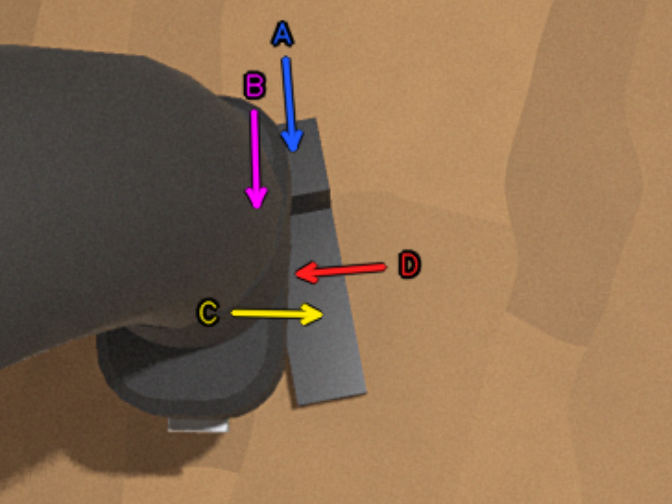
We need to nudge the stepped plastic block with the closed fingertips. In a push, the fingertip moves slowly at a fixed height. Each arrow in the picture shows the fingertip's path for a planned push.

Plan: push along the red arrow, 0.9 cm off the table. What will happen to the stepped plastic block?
It slides, and turns clockwise by about 25° (seen from above).
